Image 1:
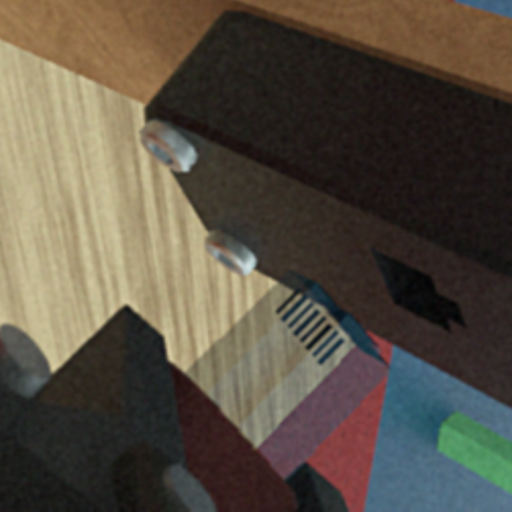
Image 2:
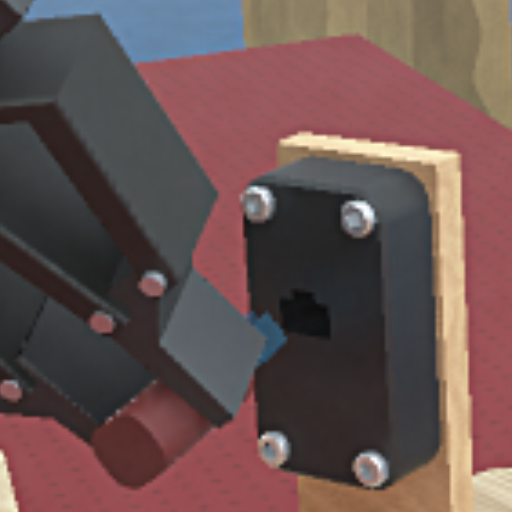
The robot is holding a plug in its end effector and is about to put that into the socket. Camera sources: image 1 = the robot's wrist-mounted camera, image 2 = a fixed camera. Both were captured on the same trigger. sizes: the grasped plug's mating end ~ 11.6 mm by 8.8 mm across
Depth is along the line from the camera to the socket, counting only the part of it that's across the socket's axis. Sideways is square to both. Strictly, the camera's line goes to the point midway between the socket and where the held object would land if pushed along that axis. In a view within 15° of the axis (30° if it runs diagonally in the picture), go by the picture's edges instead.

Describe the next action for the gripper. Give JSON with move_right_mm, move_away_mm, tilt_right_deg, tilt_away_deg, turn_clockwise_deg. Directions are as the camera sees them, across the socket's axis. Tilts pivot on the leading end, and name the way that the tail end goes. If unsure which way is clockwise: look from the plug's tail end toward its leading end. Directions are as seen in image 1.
{"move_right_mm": 4.2, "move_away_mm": 3.6, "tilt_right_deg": 10, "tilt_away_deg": -5, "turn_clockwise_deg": 35}
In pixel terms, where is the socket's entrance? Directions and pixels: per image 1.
x=411, y=290
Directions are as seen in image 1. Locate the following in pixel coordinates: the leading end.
x=340, y=317
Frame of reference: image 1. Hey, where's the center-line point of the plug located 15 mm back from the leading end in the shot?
x=232, y=427
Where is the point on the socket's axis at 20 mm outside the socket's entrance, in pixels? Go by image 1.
x=303, y=455
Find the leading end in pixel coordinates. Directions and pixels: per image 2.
x=262, y=337
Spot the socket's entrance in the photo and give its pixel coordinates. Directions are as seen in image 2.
x=305, y=318
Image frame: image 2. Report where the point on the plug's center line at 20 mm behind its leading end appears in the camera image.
x=204, y=387
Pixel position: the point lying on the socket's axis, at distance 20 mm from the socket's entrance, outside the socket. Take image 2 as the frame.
x=244, y=348
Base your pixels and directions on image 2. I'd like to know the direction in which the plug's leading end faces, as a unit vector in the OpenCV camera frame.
[0.58, -0.48, 0.66]
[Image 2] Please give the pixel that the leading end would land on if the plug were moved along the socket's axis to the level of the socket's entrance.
x=285, y=326
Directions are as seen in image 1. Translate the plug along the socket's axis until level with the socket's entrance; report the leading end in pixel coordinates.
x=381, y=256
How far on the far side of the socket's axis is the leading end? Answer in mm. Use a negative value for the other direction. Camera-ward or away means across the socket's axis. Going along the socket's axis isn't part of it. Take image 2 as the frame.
5
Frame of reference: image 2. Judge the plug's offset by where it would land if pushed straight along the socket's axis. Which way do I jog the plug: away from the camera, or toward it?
toward
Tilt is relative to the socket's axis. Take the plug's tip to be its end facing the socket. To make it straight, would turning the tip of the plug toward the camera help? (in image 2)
No
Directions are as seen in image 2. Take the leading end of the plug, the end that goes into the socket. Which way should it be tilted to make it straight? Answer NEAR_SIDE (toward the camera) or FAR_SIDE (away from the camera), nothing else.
FAR_SIDE
